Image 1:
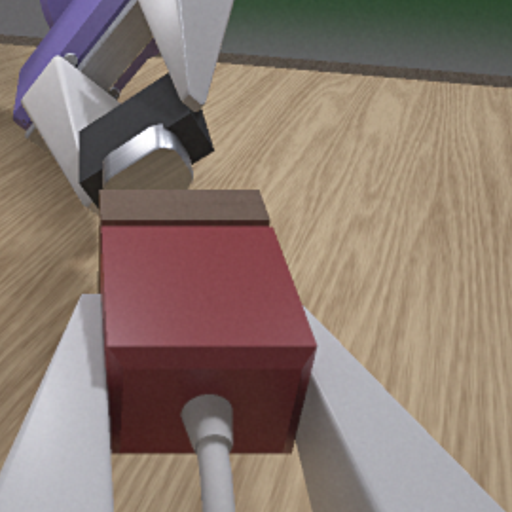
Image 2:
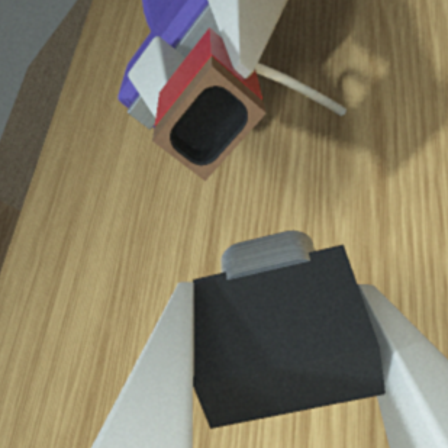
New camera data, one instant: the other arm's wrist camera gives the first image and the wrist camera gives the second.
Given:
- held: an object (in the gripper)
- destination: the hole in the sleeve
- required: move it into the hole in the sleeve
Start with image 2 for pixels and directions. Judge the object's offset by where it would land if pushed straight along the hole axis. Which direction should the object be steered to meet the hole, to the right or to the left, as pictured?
It should be steered to the left.

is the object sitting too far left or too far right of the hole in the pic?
too far right

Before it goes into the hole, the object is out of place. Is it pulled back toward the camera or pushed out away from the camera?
Pushed out

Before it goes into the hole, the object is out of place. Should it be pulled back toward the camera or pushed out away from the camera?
Pulled back

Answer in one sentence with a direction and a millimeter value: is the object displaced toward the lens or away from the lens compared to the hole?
It is displaced 12 mm away from the lens.

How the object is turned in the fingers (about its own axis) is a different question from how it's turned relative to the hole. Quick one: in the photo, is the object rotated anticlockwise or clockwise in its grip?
It's rotated anticlockwise in its grip.

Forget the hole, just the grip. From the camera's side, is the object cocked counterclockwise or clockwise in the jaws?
counterclockwise

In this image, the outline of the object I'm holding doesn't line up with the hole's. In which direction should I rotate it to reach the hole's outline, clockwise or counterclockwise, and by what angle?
Counterclockwise, 35°.

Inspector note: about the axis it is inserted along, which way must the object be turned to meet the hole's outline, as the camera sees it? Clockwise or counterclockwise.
counterclockwise
